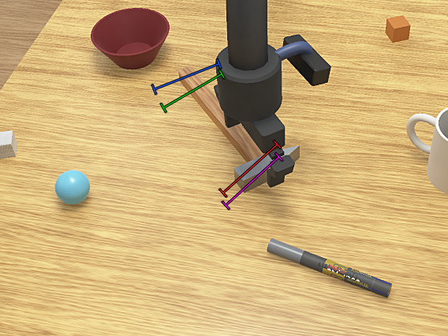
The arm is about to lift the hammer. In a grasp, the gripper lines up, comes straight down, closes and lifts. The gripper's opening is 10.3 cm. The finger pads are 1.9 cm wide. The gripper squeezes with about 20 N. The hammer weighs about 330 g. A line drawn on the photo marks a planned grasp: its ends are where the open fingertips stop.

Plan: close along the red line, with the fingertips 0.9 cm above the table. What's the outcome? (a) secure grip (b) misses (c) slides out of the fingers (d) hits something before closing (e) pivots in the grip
a
